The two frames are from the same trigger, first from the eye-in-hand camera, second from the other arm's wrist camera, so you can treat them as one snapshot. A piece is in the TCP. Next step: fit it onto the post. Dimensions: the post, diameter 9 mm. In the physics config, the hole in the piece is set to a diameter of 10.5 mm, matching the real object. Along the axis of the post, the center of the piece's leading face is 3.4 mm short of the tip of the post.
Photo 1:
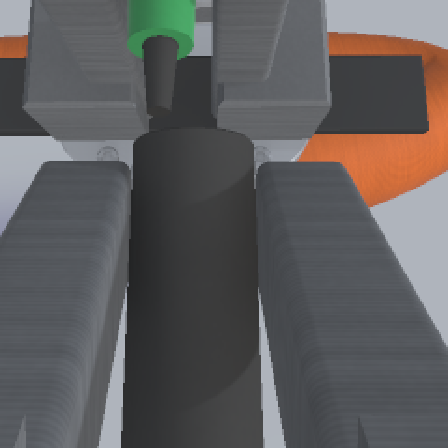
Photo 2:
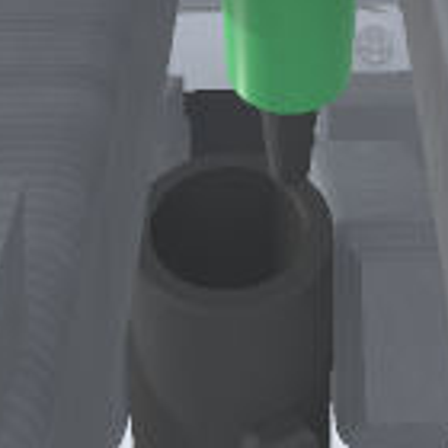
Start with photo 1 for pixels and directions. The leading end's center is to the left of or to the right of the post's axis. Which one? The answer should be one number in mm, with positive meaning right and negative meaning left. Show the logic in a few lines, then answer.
Leading end at (193, 144), post at (158, 111)
Gap along the axis ≈ 3.4 mm
Pushed straight on, it lands at (193, 117)
Its miss has a component of 35.1 px right
Scale that way ≈ 8.6 px/mm
Offset = 35.1 / 8.6 = 4.1 mm
=> 4.1

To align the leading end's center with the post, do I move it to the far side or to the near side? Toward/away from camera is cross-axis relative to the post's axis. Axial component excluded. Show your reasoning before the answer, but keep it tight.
Photo 1: leading end at (193, 144), post at (158, 111)
Photo 2: leading end at (229, 225), post at (289, 168)
Let g be the gap along the axis, d the offset away from photo 1's camera, and s the offset to the right in photo 1
s ≈ 4.1 mm
In photo 1 it looks 3.6 mm out along the axis: 0.9 g + 0.43 d - 0.01 s = 3.6
In photo 2 it looks 3.4 mm out along the axis: 0.67 g + 0.74 d + 0.04 s = 3.4
Solving: g = 3.4 mm, d = 1.3 mm
=> Near side

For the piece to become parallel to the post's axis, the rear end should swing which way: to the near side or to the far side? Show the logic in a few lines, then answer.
If it were straight, the piece would be seen about 67° from end-on
It's seen about 73° from end-on
Its rear end leans 73 - 67 = 6° to the far side, so its leading end points to the near side
=> Near side
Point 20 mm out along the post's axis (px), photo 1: (152, 291)
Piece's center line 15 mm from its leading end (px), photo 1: (193, 282)
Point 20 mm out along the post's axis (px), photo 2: (289, 377)
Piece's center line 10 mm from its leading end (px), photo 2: (230, 346)
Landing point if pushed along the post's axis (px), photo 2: (228, 187)
